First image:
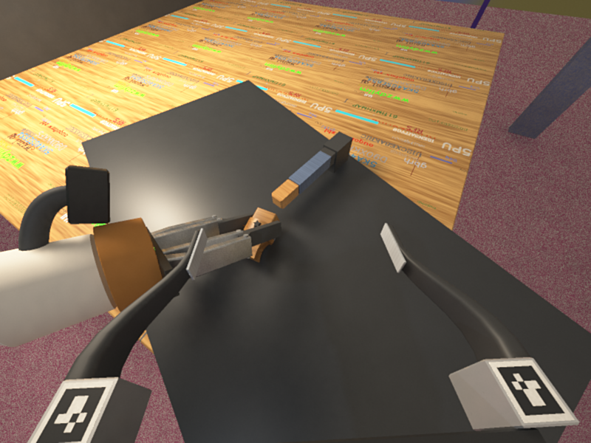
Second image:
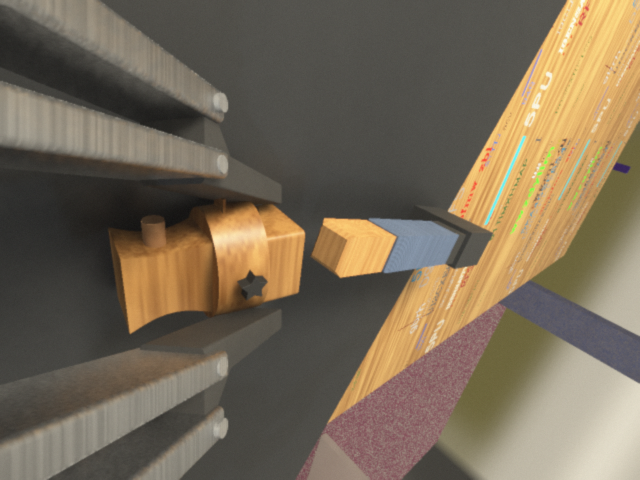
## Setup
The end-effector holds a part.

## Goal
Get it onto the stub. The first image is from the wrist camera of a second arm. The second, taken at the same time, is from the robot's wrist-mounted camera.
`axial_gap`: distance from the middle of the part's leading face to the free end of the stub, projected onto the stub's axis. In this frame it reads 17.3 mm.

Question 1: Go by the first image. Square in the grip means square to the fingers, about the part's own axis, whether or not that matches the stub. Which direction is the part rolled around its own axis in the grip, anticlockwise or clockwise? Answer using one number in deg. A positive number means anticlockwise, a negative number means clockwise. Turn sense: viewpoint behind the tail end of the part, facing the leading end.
-27
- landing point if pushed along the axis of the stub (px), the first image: (278, 207)
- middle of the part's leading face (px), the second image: (284, 247)
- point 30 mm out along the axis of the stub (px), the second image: (274, 250)

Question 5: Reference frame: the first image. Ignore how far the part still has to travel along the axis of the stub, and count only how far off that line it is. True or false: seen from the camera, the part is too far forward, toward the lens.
False

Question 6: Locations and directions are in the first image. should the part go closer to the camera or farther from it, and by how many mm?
closer to the camera, 4.9 mm
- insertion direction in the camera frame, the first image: [0.66, -0.65, 0.39]
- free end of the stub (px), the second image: (328, 247)
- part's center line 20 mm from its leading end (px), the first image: (262, 228)
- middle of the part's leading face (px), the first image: (269, 215)
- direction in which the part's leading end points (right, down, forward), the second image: [0.83, -0.16, 0.53]
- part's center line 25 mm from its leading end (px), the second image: (222, 259)
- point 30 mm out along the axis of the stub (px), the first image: (259, 217)
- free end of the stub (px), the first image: (276, 202)
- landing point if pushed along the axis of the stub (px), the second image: (313, 246)

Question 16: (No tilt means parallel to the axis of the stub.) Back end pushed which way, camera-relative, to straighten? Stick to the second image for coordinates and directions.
Toward the camera.

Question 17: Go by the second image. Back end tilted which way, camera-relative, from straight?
Away from the camera.

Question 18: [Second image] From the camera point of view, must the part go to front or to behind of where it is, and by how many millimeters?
To front, 8.2 mm

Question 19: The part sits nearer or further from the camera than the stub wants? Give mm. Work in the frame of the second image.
Further, 8.2 mm.
